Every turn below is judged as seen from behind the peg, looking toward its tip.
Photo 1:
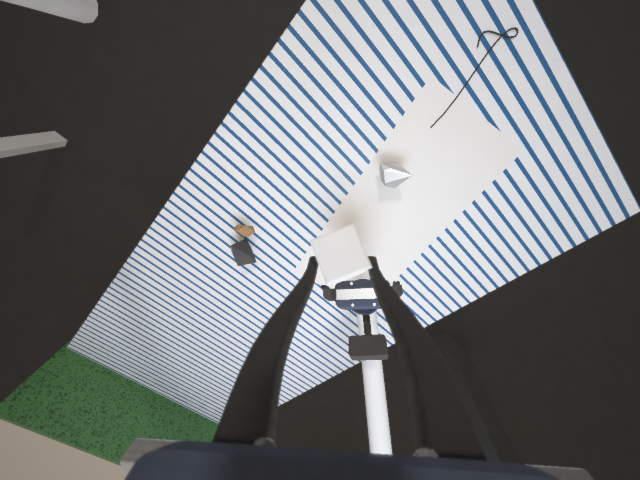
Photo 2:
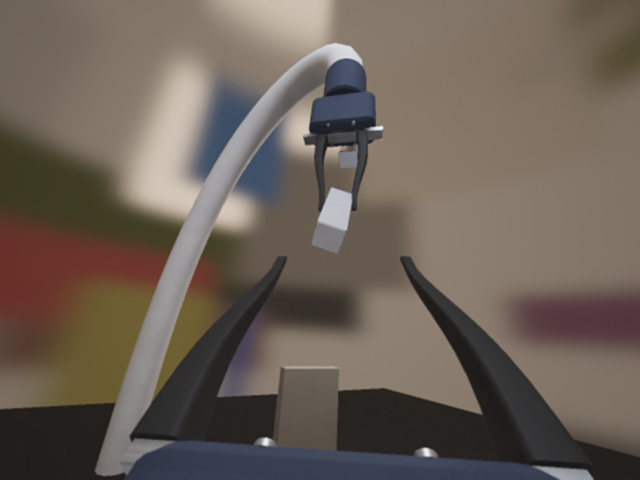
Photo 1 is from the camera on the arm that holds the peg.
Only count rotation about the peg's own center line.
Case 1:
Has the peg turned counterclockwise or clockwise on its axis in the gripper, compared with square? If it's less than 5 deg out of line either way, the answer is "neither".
counterclockwise
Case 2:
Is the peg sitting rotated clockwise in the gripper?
no
